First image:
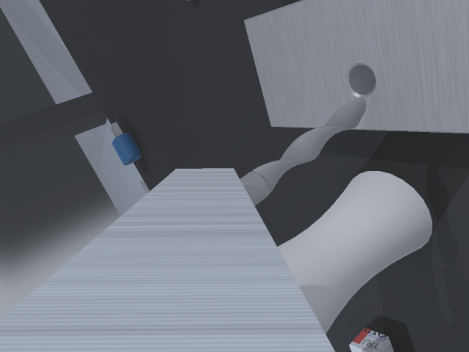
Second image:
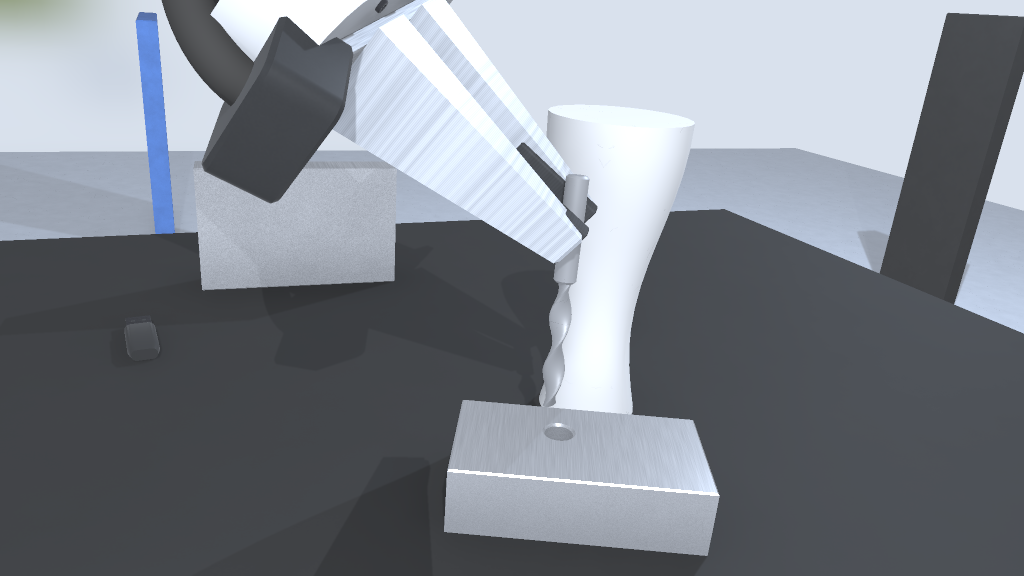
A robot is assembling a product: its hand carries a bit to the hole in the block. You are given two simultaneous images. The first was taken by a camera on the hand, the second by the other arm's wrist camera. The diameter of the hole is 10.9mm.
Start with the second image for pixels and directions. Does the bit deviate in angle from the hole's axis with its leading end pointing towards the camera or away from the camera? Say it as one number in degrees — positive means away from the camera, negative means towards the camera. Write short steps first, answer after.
Leading end at (549, 403)
50 mm back along its center line: (565, 279)
If it were straight, that would be at (561, 283)
The difference has a component of 5.1 px away from the camera
At about 0.91 px/mm, that's 5.1 / 0.91 = 5.6 mm
Its back end leans asin(5.6 / 50) = 6° that way, so its leading end points towards the camera
=> -6

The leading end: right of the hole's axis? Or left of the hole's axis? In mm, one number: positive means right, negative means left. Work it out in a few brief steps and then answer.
Leading end at (549, 403), hole at (558, 431)
Gap along the axis ≈ 7.9 mm
Pushed straight in, it lands at (547, 421)
Its miss has a component of 12.3 px left
Scale that way ≈ 2.58 px/mm
Offset = 12.3 / 2.58 = 4.8 mm
=> -4.8

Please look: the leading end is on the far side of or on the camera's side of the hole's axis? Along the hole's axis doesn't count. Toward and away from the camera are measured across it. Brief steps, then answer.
The second image: leading end at (549, 403), hole at (558, 431)
The first image: leading end at (360, 107), hole at (360, 80)
Let g be the gap along the axis, d the offset away from the second image's camera, and s the offset to the right in the second image
s ≈ -4.8 mm
In the second image it looks 10.3 mm out along the axis: 0.86 g + 0.51 d = 10.3
In the first image it looks 8.3 mm across the axis (down is positive): 0.93 d - 0.38 s = 8.3
Solving: g = 7.8 mm, d = 7.0 mm
=> far side

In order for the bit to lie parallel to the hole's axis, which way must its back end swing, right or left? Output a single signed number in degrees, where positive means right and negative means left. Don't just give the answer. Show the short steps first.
Leading end at (549, 403)
50 mm back along its center line: (565, 279)
If it were straight, that would be at (561, 283)
The difference has a component of 2.5 px right
At about 2.71 px/mm, that's 2.5 / 2.71 = 0.9 mm
Its back end leans asin(0.9 / 50) = 1° that way, so its leading end points left
=> -1
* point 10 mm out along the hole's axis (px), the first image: (343, 89)
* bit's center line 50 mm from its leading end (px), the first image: (257, 184)
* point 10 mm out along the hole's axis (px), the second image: (561, 408)
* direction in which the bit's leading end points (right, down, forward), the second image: [-0.10, 0.96, 0.25]
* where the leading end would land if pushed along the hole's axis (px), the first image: (373, 100)

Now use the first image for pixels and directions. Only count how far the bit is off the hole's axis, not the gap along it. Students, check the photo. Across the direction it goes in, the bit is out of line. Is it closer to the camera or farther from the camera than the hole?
Closer

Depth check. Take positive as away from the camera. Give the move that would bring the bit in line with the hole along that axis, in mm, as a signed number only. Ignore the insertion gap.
+1.3
